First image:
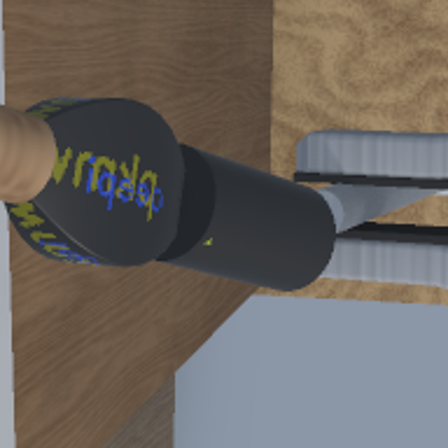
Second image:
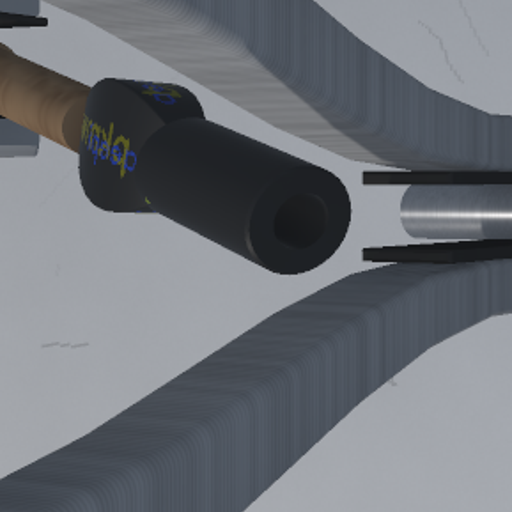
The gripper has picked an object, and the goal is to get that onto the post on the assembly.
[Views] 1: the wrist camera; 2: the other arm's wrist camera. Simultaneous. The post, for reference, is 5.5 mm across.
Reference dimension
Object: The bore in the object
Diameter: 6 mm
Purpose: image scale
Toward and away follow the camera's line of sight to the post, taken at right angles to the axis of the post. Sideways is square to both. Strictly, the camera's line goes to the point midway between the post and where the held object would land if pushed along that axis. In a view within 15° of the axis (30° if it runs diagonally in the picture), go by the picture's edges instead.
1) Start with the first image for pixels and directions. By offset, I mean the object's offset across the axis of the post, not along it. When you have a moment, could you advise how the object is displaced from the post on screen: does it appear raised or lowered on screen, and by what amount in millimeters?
Lowered, 1.4 mm

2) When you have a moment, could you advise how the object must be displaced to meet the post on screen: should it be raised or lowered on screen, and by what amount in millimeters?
Raised, 1.4 mm

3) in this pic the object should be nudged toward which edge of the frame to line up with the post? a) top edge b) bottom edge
a

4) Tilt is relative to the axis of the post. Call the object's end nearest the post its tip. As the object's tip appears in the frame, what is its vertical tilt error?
Tip tilted down

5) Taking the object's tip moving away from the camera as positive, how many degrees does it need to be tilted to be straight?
10°

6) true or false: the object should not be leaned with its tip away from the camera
false
